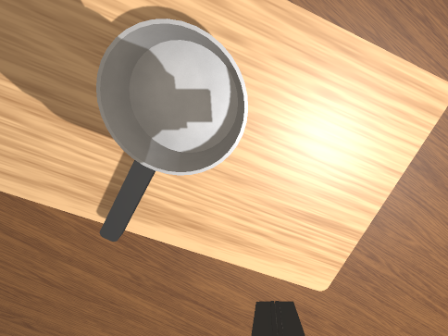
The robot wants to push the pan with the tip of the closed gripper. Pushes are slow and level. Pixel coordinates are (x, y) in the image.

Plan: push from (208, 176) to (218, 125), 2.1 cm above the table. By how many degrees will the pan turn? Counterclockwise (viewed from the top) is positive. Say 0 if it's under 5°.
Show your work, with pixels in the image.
In the image, it goes mostly up.
The center of mass is at (178, 108).
The push's line passes right of the center of mass.
Pushing up, right of the center of mass, turns it counterclockwise.
Answer: 25
